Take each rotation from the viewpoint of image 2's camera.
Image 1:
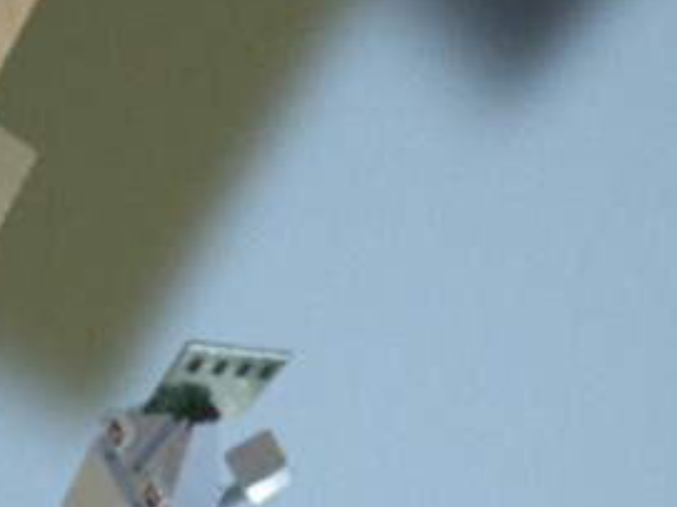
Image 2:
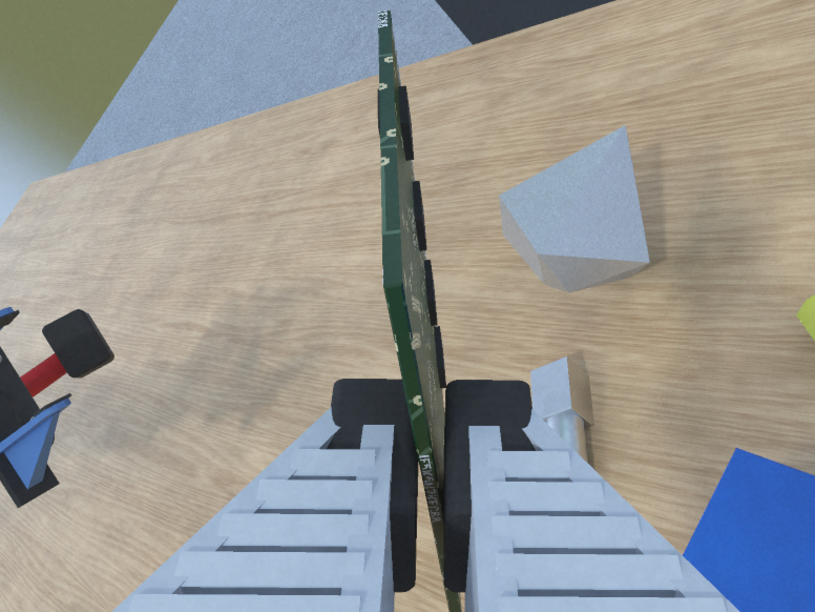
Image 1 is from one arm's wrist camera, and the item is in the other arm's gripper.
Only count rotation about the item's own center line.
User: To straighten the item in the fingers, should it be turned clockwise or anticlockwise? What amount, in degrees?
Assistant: clockwise, 7 degrees
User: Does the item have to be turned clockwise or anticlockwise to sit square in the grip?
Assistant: clockwise
